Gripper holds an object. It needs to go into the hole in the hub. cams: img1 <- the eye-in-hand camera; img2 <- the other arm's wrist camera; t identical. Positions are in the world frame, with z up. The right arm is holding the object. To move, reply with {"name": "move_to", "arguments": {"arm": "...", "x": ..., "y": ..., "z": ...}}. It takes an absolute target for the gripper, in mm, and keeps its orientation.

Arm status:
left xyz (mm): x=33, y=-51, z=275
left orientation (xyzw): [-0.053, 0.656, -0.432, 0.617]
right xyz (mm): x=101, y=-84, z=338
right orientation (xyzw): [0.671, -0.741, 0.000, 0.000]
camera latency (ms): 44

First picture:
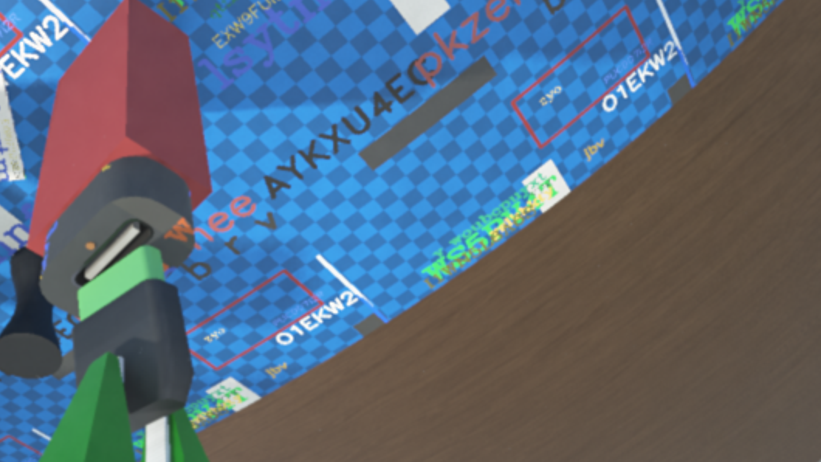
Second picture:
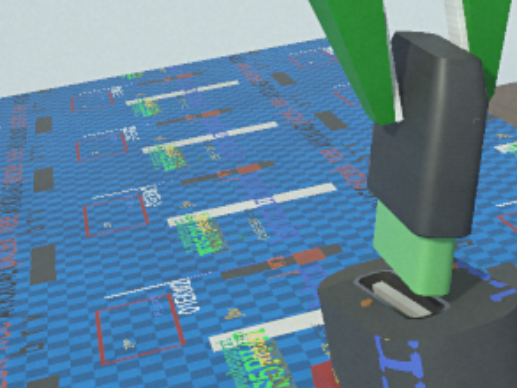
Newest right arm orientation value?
[0.671, -0.741, 0.000, 0.000]
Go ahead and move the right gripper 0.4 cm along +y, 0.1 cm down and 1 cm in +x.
{"name": "move_to", "arguments": {"arm": "right", "x": 111, "y": -80, "z": 337}}
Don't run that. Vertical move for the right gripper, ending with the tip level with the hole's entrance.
{"name": "move_to", "arguments": {"arm": "right", "x": 101, "y": -84, "z": 334}}
